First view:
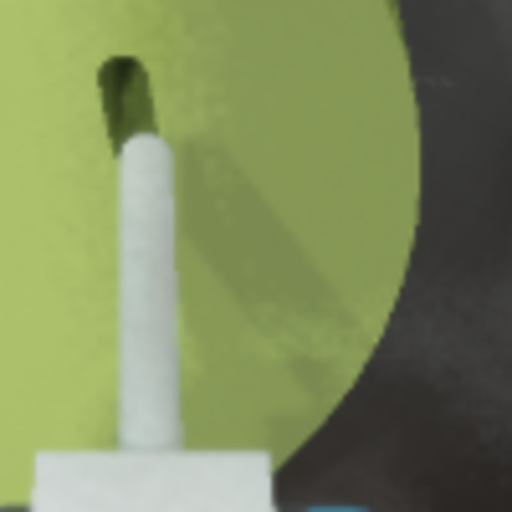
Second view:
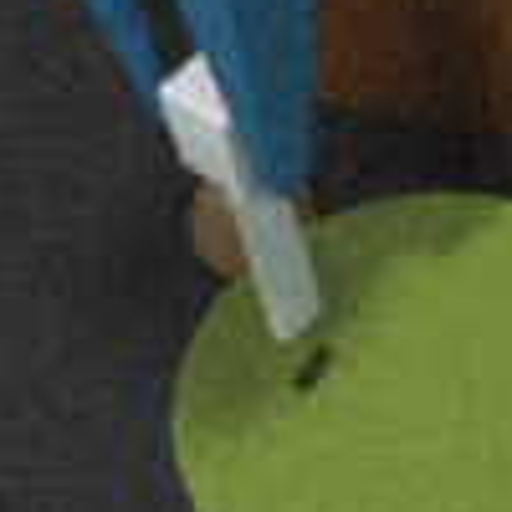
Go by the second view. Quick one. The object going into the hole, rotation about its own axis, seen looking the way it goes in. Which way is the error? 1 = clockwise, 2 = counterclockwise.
1
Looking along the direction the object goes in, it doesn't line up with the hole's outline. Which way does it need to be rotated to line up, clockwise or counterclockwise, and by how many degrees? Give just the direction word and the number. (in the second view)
counterclockwise 10
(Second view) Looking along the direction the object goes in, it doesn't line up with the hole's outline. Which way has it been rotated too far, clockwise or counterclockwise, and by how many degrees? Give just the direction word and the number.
clockwise 10
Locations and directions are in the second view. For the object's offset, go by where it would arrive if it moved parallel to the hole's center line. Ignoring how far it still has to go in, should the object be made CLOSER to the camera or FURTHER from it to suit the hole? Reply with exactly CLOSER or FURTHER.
CLOSER
